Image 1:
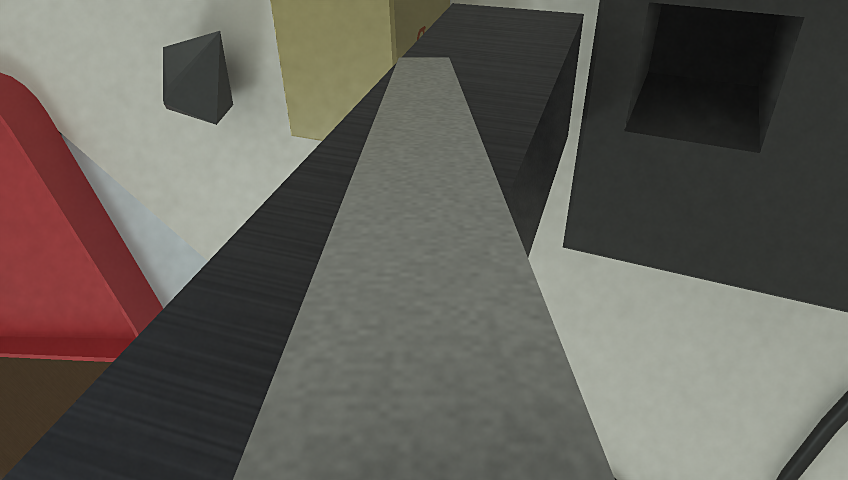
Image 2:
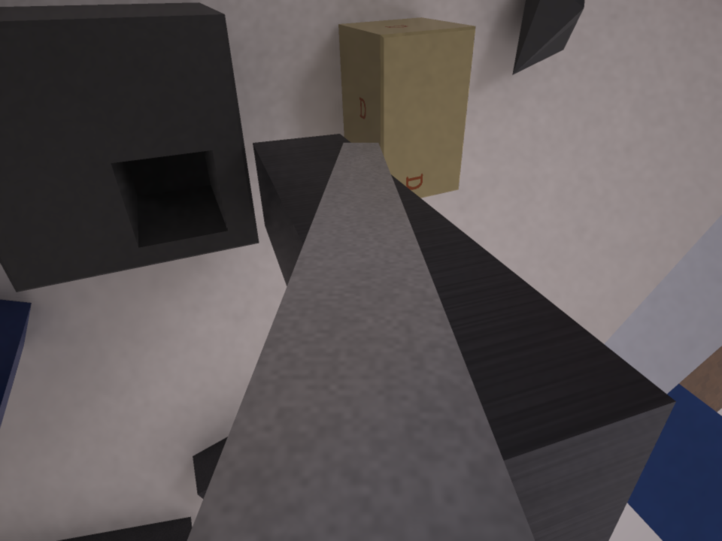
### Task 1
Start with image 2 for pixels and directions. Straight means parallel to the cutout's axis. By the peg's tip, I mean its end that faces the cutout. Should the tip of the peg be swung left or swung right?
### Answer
It should be swung left.

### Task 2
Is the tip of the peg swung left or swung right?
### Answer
It's swung right.

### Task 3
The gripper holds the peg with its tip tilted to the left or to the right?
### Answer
The tip is tilted to the right.

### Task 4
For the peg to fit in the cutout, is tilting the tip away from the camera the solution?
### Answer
No

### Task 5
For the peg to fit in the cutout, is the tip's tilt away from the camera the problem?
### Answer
Yes

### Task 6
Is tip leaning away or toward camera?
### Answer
away

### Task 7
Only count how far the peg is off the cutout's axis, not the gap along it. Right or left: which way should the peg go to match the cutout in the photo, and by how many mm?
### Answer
Left, 29.4 mm
